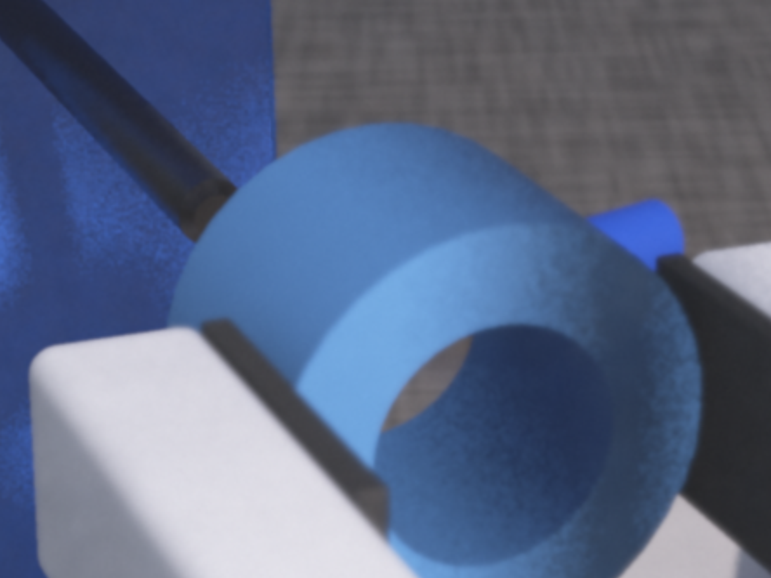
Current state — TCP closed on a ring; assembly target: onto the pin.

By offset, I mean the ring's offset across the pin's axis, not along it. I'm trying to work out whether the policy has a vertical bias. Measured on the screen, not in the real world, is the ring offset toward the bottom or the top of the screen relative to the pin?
Top
